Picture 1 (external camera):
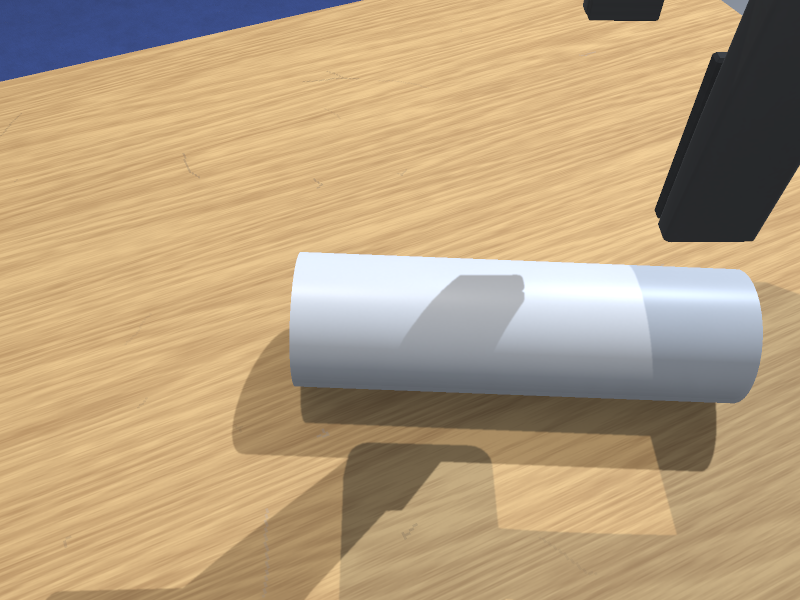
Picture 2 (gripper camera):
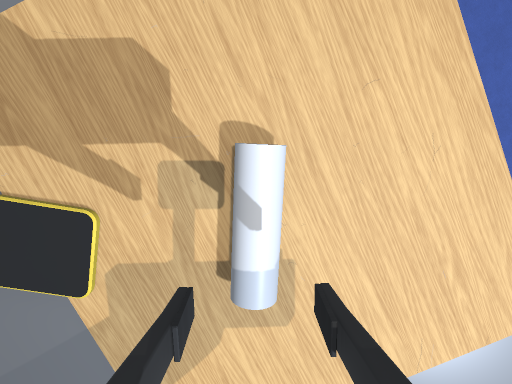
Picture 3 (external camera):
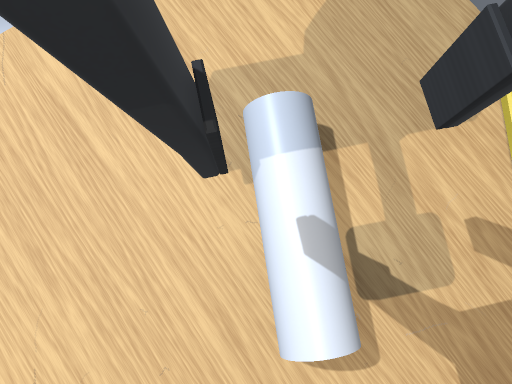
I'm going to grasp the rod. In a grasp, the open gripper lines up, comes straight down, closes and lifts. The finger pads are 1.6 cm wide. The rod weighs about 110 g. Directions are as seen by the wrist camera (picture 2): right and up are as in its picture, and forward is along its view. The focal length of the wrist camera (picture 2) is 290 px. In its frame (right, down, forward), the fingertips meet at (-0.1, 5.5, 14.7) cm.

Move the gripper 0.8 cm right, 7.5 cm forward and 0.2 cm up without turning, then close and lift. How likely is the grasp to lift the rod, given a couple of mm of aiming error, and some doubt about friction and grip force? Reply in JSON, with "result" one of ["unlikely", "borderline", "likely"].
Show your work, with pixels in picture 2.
Open fingertips: (225, 260) and (304, 258)
Their height above the table: 2.1 cm
Way in: clear.
The fingers overlap it by 1.6 cm from their tips.
Width at the pads: 3.5 cm
Once gripped, the pads press on it about 10° from head-on.
Weight: about 110 g
Center of mass: (257, 223), 2.8 cm horizontally from the middle of where it's gripped
The pads can hold that.
Answer: {"result": "likely"}
